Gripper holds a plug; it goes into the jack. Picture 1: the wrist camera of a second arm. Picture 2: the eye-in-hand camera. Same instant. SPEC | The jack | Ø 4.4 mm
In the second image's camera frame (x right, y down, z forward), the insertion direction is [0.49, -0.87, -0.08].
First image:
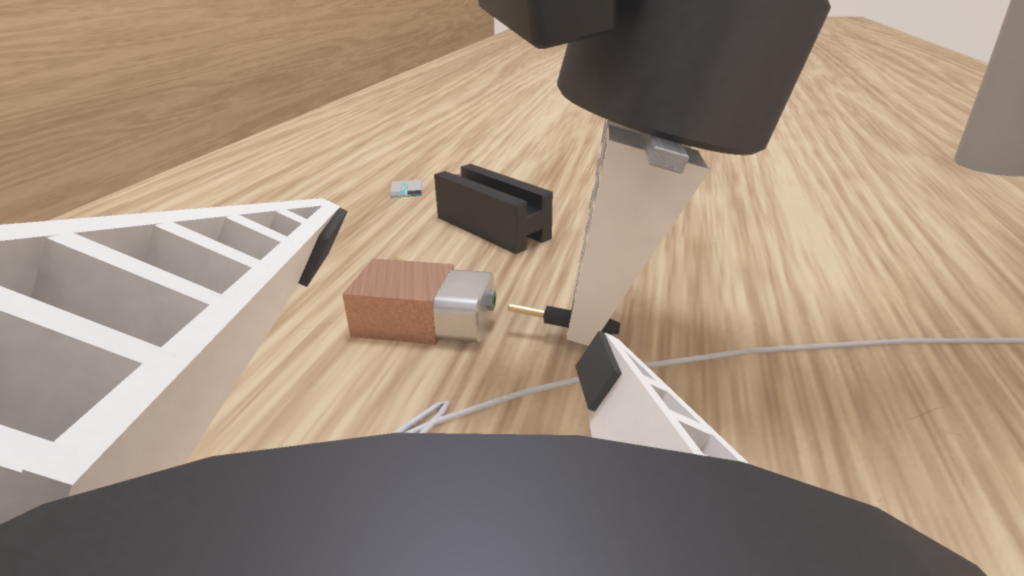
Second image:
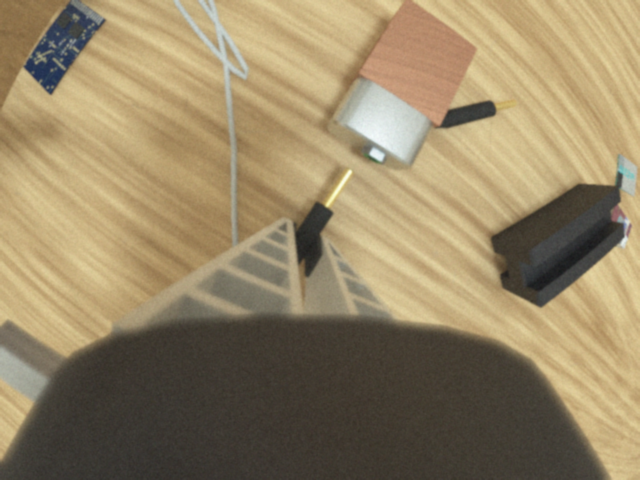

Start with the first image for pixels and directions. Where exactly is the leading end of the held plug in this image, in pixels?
[508, 307]
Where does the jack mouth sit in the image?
[494, 300]
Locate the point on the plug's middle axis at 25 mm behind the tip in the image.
[559, 317]
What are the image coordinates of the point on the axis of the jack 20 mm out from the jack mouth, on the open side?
[534, 303]
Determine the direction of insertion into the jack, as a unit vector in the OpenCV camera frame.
[-0.98, -0.07, 0.16]
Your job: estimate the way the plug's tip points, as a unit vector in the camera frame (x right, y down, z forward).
[-0.97, -0.18, 0.18]
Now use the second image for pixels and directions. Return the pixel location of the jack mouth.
[372, 158]
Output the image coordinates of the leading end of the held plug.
[350, 169]
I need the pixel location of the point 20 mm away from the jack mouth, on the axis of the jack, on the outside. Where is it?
[347, 202]
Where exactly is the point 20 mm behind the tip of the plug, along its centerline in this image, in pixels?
[322, 211]
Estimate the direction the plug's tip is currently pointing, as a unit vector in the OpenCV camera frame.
[0.55, -0.82, -0.15]
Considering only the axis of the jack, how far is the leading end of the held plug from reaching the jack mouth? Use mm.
8 mm
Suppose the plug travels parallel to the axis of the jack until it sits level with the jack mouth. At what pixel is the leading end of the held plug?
[360, 151]
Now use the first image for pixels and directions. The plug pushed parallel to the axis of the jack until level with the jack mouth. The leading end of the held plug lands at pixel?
[492, 305]
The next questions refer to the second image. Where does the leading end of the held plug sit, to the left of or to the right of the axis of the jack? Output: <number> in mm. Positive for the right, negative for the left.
-5
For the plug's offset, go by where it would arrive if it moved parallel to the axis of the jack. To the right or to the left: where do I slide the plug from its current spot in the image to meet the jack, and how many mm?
To the right, 5 mm
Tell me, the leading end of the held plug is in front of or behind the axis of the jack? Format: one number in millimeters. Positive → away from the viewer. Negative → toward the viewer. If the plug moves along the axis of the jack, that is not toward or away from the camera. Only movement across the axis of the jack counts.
-1
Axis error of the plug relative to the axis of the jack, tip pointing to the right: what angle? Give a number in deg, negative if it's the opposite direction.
4.9
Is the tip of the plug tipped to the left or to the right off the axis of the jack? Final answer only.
Right
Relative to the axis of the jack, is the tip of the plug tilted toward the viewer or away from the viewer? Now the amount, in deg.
4.1° toward
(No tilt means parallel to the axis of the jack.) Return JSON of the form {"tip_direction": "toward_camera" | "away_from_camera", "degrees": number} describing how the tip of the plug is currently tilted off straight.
{"tip_direction": "toward_camera", "degrees": 4.1}
